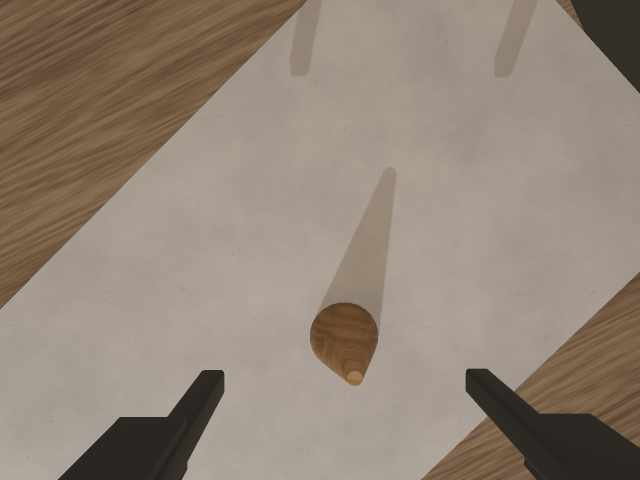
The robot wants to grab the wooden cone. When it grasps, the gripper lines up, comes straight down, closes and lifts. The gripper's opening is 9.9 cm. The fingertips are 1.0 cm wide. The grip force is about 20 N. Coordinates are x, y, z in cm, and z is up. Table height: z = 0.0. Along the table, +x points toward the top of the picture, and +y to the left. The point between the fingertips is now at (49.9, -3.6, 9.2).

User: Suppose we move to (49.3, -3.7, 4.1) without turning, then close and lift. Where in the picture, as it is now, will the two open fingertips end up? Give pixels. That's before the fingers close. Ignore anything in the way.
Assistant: (250, 351) and (428, 350)

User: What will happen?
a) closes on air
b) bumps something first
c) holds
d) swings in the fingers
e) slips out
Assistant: c

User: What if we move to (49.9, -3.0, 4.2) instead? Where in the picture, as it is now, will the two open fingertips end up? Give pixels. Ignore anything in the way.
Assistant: (237, 340) and (416, 340)

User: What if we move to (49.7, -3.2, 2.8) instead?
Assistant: (245, 336) and (413, 335)

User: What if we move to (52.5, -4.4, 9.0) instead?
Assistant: (243, 318) and (482, 317)

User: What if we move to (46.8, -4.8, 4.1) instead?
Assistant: (269, 395) and (445, 394)

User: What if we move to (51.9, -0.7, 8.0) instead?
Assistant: (163, 325) and (388, 324)

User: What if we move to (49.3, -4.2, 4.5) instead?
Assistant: (256, 352) and (439, 351)

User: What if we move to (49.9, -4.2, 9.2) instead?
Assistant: (238, 381) and (477, 379)

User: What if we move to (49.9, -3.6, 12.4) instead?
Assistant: (200, 424) and (504, 422)
